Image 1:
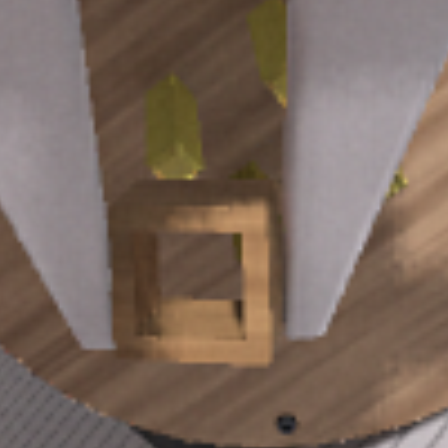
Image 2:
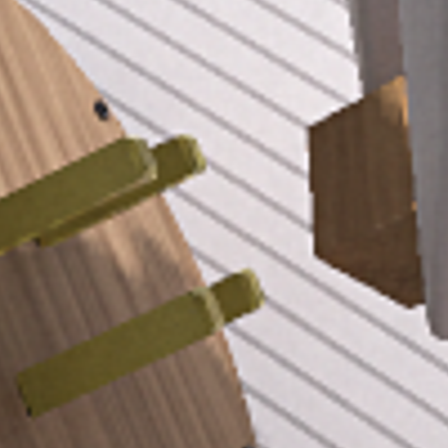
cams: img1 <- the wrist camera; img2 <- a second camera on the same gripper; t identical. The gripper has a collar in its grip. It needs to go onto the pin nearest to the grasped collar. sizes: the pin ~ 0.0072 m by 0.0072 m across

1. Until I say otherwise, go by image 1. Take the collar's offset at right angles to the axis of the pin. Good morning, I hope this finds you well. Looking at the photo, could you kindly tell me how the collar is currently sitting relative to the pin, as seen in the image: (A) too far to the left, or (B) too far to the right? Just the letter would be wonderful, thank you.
B

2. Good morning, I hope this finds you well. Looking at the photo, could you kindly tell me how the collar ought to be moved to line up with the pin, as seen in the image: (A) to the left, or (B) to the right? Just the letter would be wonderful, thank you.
A

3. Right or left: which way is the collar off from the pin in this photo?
It's off to the right.

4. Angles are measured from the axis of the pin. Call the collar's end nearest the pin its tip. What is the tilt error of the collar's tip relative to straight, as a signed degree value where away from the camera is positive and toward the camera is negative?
+16.1°

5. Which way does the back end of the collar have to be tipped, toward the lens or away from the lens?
Away from the lens

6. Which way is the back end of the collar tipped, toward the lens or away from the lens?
Toward the lens

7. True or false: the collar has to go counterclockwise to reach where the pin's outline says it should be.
True.

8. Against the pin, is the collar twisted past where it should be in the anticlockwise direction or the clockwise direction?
clockwise

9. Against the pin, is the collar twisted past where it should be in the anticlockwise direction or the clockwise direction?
clockwise

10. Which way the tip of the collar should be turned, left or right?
It should be turned to the left.

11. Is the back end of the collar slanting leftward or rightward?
It slants leftward.

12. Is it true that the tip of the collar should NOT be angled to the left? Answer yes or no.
no
